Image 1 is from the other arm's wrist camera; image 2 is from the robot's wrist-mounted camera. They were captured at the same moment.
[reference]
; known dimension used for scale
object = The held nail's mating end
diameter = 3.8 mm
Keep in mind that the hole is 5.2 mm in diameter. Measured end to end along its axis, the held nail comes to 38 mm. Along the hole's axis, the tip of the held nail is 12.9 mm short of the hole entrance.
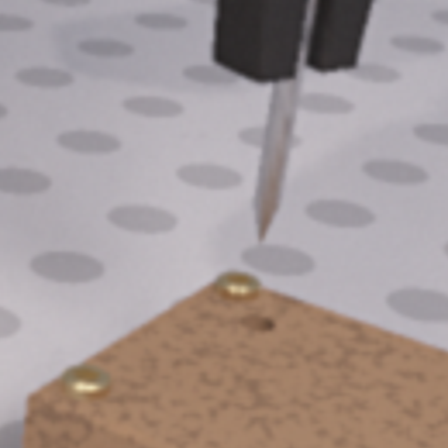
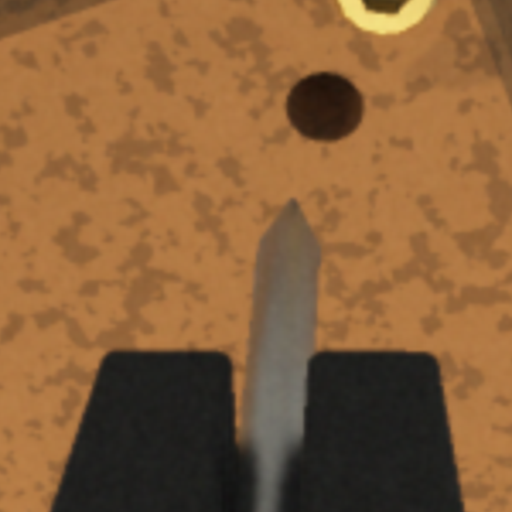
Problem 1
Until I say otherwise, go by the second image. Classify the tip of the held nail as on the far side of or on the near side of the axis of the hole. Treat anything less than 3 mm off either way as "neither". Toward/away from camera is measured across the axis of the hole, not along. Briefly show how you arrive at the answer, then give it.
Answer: The second image: tip at [292, 201], hole at [324, 107]
The first image: tip at [260, 241], hole at [257, 323]
Let g be the gap along the axis, d the offset away from the second image's camera, and s the offset to the right in the second image
s ≈ -1.6 mm
In the second image it looks 5.8 mm out along the axis: 0.48 g + 0.88 d + 0.01 s = 5.8
In the first image it looks 11.3 mm out along the axis: 0.9 g - 0.33 d + 0.28 s = 11.3
Solving: g = 12.9 mm, d = -0.4 mm
Answer: neither
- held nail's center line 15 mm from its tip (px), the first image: [277, 140]
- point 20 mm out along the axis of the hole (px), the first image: [280, 194]
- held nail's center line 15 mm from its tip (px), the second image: [282, 341]
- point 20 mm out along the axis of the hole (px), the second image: [315, 272]
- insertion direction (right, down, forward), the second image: [0.00, -0.62, 0.79]
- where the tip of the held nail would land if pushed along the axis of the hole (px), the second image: [300, 100]
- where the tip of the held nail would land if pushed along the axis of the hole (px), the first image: [246, 324]
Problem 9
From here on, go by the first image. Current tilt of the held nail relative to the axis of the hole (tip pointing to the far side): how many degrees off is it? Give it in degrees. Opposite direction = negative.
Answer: 0
